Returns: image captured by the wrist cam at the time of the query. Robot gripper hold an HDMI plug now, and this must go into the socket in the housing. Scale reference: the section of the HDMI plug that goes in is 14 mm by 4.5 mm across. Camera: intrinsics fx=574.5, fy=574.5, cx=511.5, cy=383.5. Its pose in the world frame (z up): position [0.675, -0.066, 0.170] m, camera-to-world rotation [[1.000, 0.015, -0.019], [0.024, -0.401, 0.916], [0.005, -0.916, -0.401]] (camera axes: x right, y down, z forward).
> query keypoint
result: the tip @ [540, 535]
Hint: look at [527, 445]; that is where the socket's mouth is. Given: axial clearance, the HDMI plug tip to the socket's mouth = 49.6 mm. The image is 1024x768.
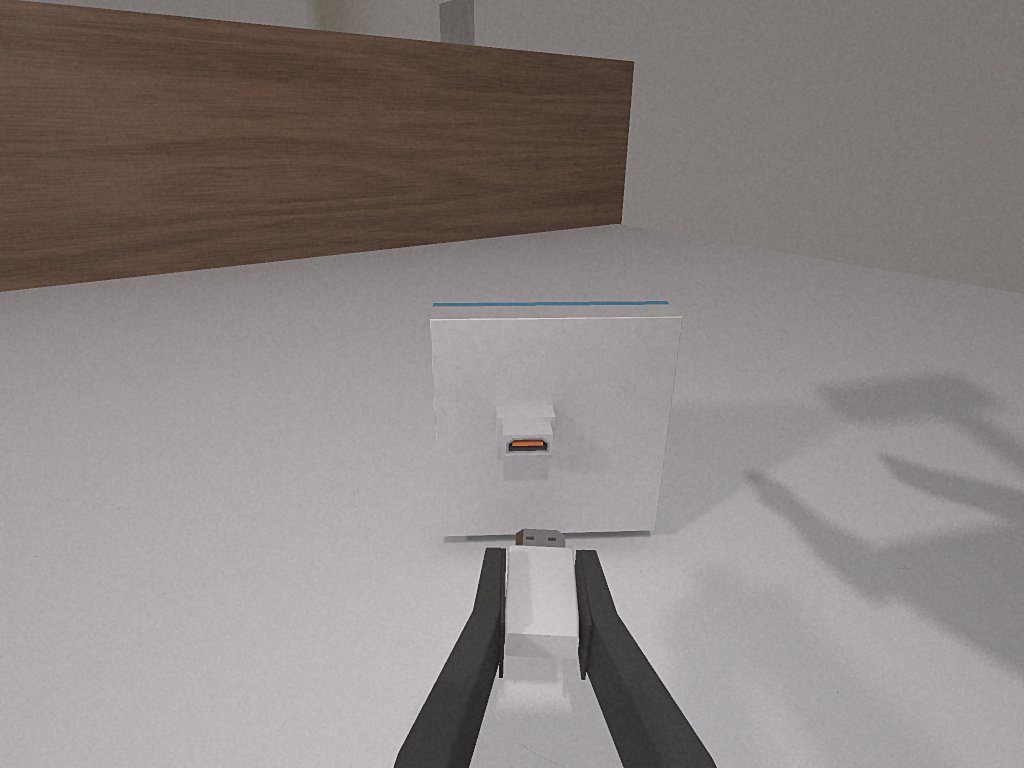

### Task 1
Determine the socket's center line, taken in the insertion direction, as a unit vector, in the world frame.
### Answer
[-0.08, 1.00, 0.00]

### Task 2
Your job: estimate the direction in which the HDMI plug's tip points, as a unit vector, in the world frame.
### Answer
[0.02, 1.00, 0.01]

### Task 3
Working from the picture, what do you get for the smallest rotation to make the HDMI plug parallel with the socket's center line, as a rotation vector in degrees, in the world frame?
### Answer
[-1, 0, 5]

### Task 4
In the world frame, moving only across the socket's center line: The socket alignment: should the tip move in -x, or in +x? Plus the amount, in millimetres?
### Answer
0.3 mm +x

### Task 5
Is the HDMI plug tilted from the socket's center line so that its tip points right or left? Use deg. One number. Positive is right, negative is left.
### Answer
5

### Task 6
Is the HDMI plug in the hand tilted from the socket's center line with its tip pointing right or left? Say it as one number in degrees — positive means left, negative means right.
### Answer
-5

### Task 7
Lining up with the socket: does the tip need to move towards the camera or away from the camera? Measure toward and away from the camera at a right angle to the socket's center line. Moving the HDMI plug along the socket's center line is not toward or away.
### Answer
Towards

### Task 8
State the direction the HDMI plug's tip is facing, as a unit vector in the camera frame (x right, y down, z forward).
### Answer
[0.04, -0.41, 0.91]

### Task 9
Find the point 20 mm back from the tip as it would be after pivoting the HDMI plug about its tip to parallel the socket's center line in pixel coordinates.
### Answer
[548, 585]

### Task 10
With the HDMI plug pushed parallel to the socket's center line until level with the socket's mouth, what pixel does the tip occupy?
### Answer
[527, 448]

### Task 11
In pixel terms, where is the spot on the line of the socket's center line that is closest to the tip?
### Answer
[541, 531]
